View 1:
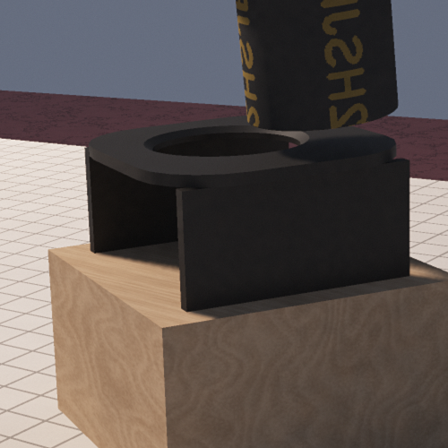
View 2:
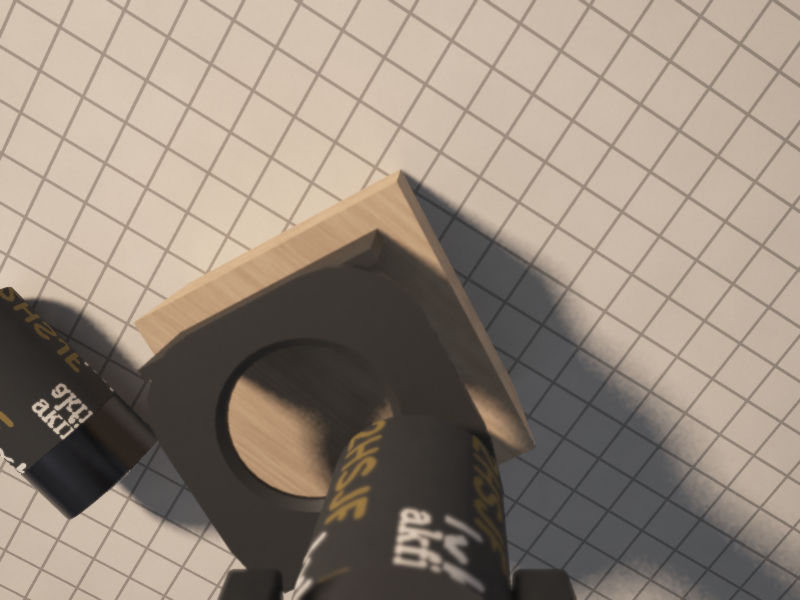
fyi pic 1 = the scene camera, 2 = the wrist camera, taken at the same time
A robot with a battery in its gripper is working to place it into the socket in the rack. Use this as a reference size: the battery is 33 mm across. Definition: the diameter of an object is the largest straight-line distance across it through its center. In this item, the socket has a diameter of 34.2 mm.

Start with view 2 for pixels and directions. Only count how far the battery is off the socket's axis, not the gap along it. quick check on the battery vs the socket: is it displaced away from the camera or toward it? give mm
away from the camera, 5.9 mm
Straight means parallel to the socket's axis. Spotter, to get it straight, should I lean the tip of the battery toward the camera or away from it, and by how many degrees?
Away from the camera, 4°
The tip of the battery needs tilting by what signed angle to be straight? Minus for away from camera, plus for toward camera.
-4°
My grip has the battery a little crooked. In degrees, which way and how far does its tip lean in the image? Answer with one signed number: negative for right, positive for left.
-3°
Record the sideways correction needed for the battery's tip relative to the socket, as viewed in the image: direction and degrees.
Left, 3°
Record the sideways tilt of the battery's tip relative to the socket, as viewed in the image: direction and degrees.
Right, 3°
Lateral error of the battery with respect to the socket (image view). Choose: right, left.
Right
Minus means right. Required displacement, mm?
23.2 mm
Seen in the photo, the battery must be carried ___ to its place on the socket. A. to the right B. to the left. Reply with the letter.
B
